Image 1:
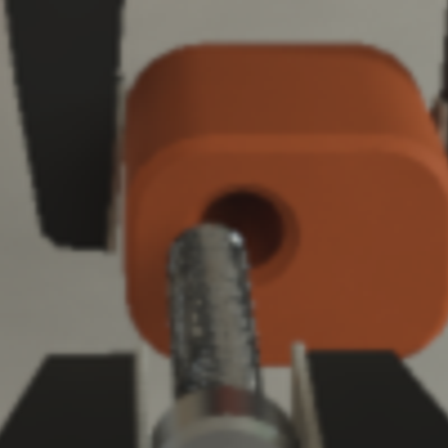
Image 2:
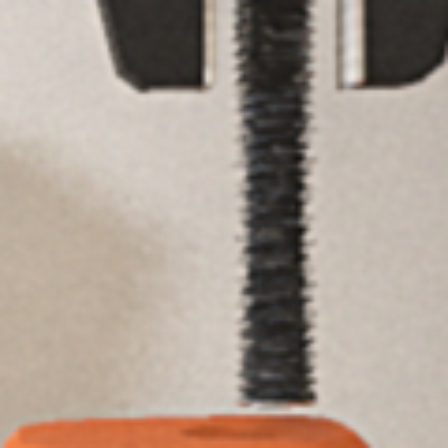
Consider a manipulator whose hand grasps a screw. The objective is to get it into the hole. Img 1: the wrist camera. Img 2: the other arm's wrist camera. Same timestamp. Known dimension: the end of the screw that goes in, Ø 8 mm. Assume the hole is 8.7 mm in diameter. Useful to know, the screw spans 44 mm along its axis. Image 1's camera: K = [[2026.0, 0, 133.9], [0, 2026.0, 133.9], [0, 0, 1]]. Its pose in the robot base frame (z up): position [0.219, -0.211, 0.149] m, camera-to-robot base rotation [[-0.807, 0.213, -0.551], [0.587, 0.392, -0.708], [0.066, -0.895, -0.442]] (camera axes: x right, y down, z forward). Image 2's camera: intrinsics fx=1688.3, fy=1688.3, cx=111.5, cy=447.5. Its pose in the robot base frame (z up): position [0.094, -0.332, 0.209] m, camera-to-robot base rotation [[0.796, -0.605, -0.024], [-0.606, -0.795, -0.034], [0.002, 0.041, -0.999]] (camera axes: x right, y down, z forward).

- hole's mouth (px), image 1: (241, 236)
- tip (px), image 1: (206, 258)
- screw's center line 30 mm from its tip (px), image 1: (219, 406)
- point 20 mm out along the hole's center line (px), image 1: (254, 327)
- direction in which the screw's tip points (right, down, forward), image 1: [-0.01, -0.36, 0.93]
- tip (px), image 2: (276, 404)
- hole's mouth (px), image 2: (240, 431)
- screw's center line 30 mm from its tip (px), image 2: (274, 79)
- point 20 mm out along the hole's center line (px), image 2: (238, 215)
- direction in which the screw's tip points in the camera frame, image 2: [0.02, 0.99, 0.13]
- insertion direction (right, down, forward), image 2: [0.02, 0.99, 0.13]
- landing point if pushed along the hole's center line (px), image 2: (277, 428)
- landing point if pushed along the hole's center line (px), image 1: (205, 248)
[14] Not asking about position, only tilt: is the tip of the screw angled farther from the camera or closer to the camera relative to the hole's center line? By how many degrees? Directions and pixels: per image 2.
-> 0°
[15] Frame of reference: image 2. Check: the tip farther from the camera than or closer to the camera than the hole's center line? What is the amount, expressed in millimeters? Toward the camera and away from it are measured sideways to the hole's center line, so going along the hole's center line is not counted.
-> farther, 1.8 mm
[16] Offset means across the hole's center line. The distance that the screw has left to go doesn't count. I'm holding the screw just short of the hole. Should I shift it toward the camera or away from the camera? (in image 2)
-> I should shift it toward the camera.
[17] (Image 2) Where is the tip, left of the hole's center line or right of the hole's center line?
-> right
